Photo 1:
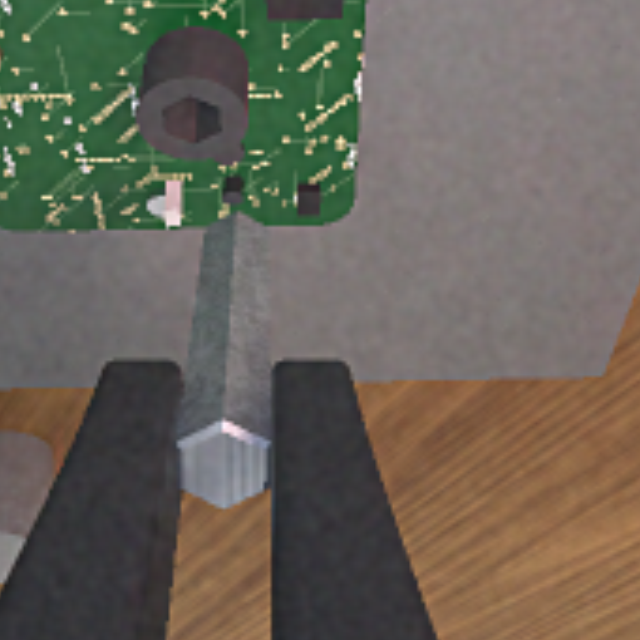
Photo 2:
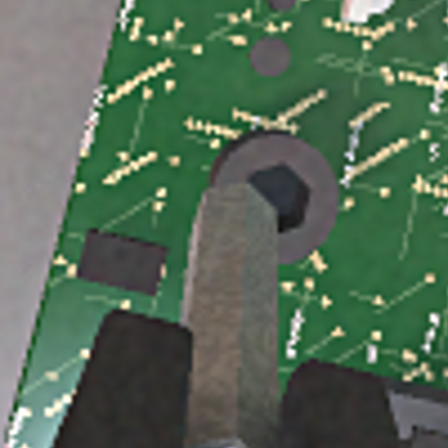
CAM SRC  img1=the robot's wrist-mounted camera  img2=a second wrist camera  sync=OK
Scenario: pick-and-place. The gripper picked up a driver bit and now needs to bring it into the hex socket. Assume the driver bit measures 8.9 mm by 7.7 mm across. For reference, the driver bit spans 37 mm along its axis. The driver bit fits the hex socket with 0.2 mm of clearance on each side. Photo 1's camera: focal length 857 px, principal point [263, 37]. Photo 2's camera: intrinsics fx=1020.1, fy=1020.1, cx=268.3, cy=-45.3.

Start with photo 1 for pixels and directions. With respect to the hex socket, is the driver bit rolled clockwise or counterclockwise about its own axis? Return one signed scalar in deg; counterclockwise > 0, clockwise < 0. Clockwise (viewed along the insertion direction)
-2

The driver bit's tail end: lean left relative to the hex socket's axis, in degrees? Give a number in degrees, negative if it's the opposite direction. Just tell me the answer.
2

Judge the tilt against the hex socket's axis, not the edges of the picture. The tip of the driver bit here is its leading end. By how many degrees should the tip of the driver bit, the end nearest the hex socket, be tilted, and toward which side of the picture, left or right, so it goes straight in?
2° to the left

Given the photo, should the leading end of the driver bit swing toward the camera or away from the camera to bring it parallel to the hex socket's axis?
toward

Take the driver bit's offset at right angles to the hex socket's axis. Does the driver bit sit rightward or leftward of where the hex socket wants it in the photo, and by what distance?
Rightward, 7 mm

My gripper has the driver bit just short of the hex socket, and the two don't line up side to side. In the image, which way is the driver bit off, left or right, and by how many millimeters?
Right, 7 mm
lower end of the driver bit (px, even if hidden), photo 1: [237, 241]
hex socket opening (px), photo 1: [192, 120]
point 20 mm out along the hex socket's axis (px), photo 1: [182, 231]
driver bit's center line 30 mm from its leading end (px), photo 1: [226, 411]
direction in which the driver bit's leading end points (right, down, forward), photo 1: [0.00, -0.27, 0.96]
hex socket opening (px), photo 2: [275, 199]
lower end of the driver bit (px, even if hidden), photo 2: [234, 215]
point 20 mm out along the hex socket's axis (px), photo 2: [296, 227]
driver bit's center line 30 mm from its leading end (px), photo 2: [221, 423]
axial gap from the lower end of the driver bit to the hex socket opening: 22 mm
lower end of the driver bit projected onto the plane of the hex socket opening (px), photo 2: [222, 187]
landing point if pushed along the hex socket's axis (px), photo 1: [239, 119]

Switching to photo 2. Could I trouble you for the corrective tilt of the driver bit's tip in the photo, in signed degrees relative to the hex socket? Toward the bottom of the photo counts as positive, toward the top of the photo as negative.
+21°

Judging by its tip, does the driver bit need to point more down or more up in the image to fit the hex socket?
down
